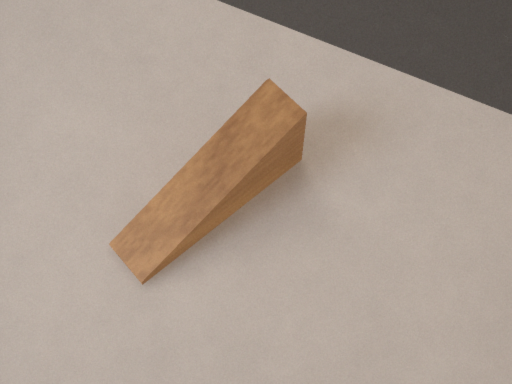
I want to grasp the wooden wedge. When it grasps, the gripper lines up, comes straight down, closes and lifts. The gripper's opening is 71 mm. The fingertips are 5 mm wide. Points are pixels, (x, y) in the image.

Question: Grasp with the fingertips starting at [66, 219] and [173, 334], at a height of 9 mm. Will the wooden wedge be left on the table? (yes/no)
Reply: yes
